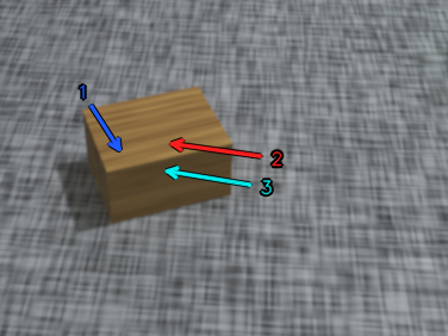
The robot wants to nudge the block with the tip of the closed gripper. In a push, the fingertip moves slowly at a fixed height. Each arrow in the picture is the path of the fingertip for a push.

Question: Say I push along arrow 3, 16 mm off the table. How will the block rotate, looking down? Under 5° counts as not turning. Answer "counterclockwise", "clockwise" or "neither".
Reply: neither
